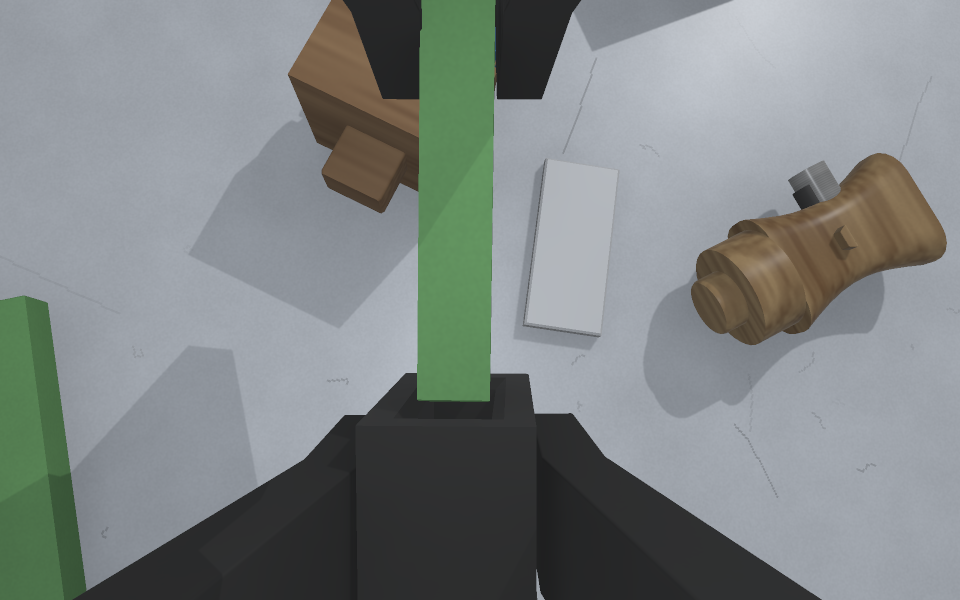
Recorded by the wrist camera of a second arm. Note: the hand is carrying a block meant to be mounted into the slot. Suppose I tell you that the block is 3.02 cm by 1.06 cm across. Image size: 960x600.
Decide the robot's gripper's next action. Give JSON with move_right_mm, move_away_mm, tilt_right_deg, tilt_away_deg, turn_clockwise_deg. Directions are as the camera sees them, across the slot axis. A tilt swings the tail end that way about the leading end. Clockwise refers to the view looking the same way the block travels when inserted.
{"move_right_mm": -0.1, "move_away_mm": 0.3, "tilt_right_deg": -1, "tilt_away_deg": 0, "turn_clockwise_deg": 2}
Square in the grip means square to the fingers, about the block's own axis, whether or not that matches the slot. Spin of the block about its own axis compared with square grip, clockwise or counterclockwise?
clockwise
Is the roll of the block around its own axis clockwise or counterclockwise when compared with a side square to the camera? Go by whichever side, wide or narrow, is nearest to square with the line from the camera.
clockwise
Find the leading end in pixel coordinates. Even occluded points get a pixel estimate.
(458, 383)
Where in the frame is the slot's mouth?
(458, 394)
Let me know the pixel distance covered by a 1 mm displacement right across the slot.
5.9
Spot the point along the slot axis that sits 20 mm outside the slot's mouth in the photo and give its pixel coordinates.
(457, 276)
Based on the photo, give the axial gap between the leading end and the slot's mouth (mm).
1.9 mm
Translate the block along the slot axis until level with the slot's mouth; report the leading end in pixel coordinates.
(458, 395)
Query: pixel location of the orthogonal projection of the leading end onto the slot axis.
(458, 383)
